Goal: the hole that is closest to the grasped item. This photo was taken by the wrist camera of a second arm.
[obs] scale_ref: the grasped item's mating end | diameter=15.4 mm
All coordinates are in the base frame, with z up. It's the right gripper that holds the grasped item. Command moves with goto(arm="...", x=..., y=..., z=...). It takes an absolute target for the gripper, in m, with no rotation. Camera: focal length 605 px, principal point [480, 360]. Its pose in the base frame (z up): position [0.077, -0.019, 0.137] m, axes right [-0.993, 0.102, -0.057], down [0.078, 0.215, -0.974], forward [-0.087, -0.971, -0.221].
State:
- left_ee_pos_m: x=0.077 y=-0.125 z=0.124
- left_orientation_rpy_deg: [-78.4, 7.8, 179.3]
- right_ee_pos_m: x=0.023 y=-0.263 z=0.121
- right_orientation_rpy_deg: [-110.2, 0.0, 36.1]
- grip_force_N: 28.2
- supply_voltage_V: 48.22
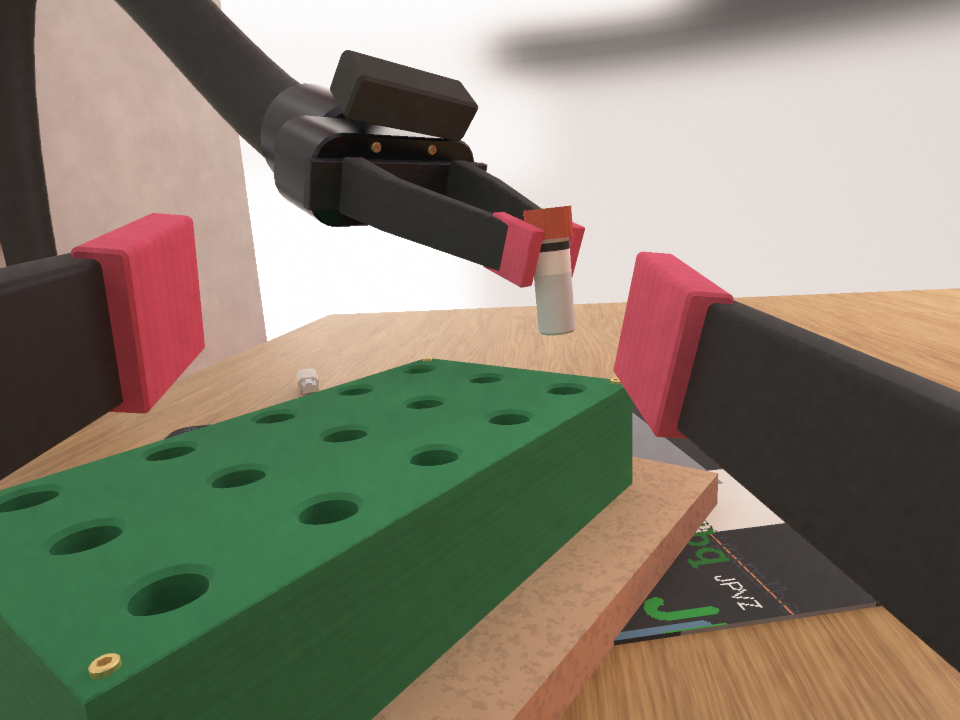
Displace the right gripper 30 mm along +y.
goto(arm="right", x=0.023, y=-0.233, z=0.121)
